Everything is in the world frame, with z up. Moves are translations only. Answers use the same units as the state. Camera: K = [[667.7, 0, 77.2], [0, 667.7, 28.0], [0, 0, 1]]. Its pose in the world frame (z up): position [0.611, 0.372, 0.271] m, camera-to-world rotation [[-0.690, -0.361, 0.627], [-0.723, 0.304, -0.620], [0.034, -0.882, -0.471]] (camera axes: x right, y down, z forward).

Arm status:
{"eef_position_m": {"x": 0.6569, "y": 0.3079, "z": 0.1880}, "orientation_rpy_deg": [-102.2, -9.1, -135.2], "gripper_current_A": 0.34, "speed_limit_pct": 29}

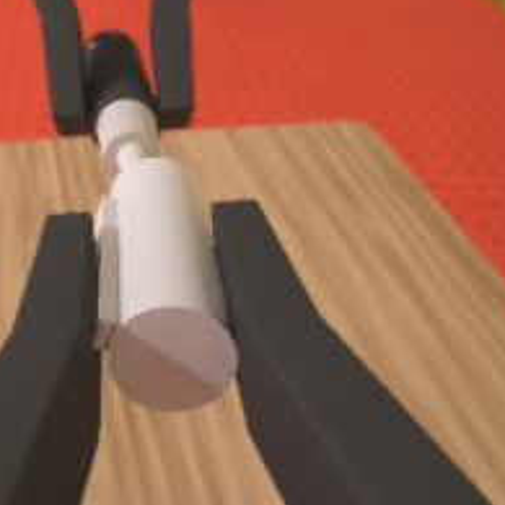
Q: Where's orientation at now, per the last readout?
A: [-102.2, -9.1, -135.2]
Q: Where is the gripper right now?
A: {"x": 0.6569, "y": 0.3079, "z": 0.1880}
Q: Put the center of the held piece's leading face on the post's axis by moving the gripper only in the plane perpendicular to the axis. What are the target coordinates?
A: {"x": 0.6592, "y": 0.3099, "z": 0.1895}
